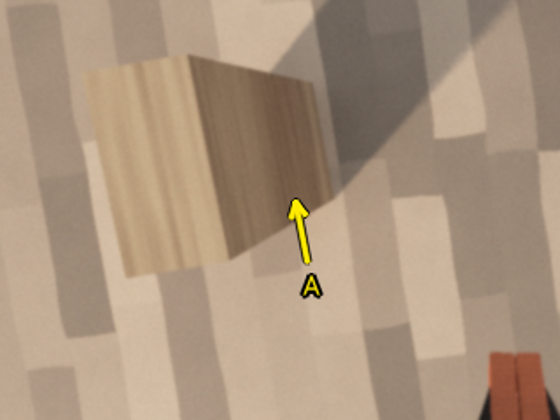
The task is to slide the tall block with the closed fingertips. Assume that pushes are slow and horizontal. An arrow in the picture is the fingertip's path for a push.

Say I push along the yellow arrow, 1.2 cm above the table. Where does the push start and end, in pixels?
From [307, 261] to [295, 202]

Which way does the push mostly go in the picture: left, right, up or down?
up

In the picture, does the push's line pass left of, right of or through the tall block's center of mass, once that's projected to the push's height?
Through it

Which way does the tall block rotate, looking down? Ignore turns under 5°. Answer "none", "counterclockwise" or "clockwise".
none
